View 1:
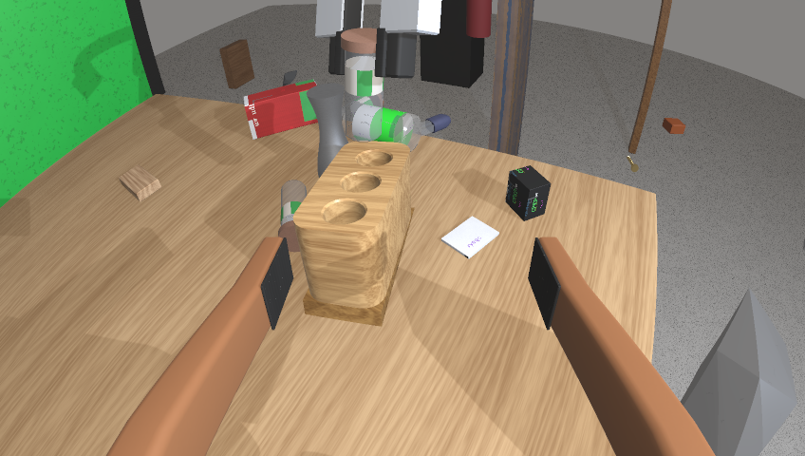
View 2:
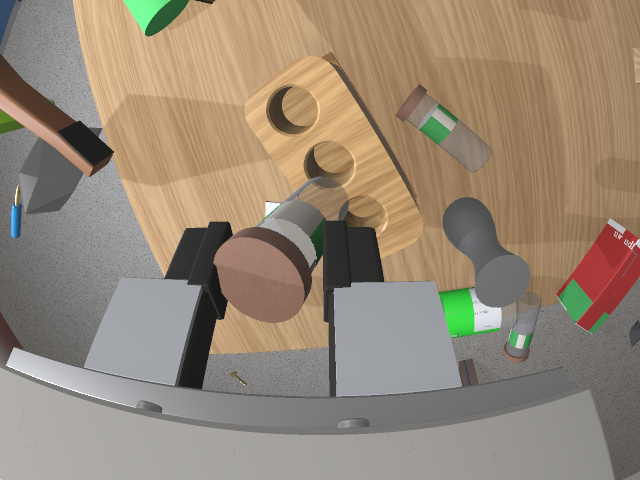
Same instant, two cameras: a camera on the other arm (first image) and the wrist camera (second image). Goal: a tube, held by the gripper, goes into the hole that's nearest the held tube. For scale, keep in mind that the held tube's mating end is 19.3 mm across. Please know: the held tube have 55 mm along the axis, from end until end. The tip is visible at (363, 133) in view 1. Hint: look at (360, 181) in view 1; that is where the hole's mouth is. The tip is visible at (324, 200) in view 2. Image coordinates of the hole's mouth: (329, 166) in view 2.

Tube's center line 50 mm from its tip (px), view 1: (365, 45)
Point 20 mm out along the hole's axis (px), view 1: (357, 149)
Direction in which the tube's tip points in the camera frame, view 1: [-0.08, 0.71, 0.70]
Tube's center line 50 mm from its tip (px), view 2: (266, 271)
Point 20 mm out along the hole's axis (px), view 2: (324, 180)
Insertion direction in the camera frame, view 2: [0.12, -0.49, 0.86]
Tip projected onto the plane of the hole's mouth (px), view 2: (331, 177)
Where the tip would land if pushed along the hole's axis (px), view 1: (366, 177)
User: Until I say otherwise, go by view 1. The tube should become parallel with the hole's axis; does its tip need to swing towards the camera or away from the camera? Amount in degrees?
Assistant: Towards, 9 degrees
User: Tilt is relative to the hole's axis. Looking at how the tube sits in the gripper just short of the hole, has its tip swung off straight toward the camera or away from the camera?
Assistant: Its tip has swung 9° away from the camera.
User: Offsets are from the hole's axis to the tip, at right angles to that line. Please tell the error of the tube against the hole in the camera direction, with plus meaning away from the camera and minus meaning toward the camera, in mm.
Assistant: +3.8 mm
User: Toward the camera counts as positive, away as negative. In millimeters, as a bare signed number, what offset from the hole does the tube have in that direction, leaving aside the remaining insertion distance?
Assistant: -3.8
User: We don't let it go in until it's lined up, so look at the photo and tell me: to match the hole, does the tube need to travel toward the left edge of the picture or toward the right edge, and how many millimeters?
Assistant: Toward the left edge, 3.8 mm
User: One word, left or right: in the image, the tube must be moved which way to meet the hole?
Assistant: left
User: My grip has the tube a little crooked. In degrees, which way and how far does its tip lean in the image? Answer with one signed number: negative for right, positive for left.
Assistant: 4°
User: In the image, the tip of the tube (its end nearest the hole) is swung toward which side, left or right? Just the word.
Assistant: left
